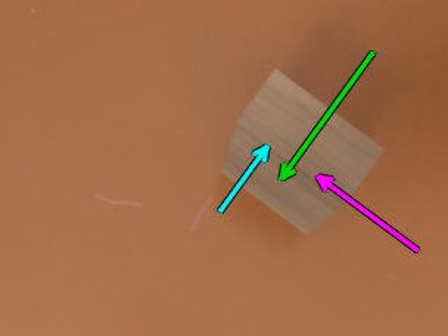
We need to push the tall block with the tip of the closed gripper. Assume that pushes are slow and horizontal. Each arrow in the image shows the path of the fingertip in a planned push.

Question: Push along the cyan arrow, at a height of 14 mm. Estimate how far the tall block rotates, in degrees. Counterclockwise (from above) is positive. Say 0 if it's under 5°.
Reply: -24
